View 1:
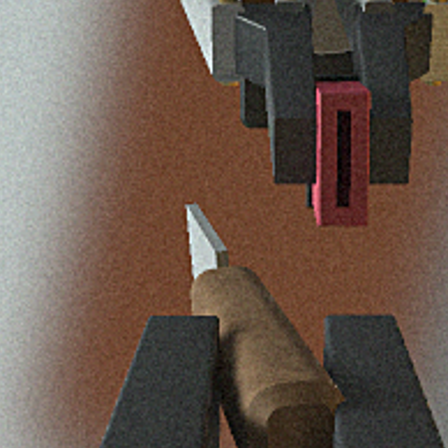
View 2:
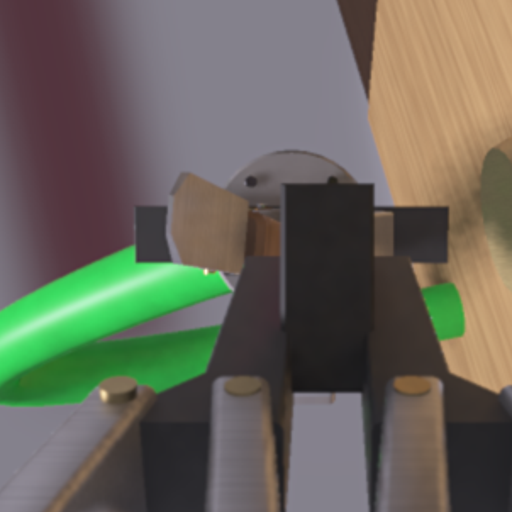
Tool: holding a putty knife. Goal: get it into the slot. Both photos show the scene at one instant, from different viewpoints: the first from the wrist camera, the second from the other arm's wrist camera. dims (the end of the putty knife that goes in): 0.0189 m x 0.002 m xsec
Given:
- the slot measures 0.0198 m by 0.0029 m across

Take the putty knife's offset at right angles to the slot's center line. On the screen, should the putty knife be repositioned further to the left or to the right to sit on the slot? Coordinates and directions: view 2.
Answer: It should be repositioned further to the right.

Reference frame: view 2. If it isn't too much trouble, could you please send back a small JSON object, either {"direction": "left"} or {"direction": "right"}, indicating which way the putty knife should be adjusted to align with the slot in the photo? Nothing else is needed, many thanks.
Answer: {"direction": "right"}

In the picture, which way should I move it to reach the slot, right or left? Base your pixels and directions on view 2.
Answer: right

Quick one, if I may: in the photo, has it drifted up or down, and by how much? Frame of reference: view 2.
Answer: Up, 15.7 mm

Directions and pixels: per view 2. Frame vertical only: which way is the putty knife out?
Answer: Toward the top

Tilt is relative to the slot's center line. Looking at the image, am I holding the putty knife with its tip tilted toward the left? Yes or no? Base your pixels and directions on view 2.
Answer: Yes

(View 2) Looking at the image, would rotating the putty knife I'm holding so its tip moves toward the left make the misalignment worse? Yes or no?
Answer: Yes

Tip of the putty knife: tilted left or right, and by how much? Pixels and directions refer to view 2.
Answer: Left by 8°
